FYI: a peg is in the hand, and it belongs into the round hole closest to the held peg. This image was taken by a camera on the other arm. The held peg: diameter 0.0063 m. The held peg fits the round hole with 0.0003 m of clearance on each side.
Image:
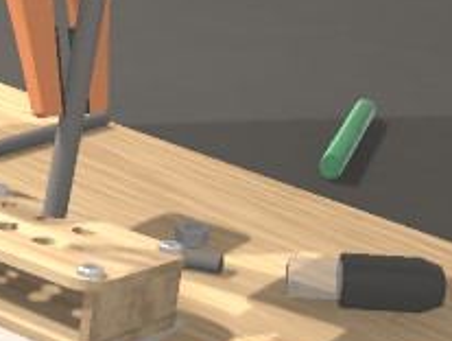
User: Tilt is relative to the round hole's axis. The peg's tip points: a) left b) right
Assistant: a
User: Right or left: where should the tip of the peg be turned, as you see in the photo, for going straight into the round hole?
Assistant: right
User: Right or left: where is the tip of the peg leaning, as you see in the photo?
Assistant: left
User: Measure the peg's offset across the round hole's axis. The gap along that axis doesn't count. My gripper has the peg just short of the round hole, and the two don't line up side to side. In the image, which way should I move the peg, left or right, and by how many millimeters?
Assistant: Left, 1.7 mm
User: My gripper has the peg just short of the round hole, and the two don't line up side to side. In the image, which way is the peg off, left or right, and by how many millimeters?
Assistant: Right, 1.7 mm
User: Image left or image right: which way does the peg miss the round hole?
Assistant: Image right
